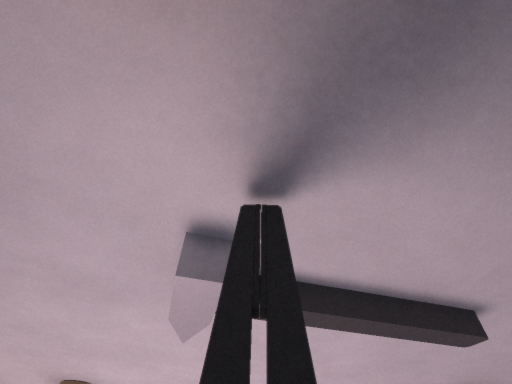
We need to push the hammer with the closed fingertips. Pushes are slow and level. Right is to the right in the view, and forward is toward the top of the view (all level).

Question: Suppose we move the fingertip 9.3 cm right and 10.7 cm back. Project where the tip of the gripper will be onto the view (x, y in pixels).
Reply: [404, 324]

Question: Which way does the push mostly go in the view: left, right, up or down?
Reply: right

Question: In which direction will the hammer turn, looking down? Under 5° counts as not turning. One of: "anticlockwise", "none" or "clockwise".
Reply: clockwise

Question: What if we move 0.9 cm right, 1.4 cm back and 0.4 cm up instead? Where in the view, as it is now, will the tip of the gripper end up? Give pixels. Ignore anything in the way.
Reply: [282, 241]

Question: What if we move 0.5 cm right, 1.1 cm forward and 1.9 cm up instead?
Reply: [276, 235]
